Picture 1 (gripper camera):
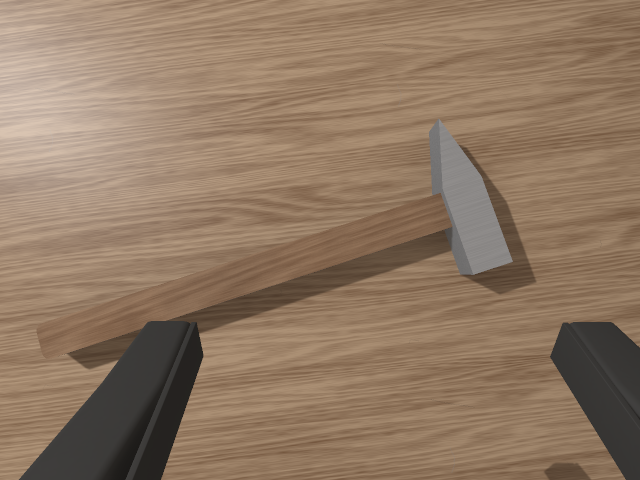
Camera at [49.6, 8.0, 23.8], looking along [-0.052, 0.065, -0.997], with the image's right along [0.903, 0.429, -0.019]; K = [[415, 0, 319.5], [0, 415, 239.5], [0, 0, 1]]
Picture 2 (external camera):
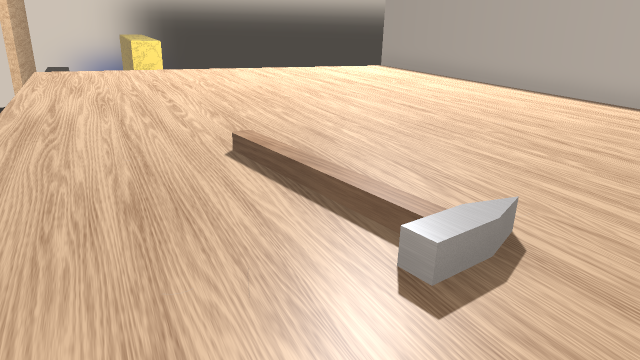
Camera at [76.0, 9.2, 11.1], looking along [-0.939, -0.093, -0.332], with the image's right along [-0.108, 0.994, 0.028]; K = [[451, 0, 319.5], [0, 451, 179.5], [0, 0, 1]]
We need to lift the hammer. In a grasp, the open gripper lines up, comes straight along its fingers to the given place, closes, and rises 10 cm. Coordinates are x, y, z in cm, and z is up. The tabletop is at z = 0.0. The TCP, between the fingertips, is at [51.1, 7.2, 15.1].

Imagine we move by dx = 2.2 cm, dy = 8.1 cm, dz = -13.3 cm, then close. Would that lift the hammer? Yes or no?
Yes
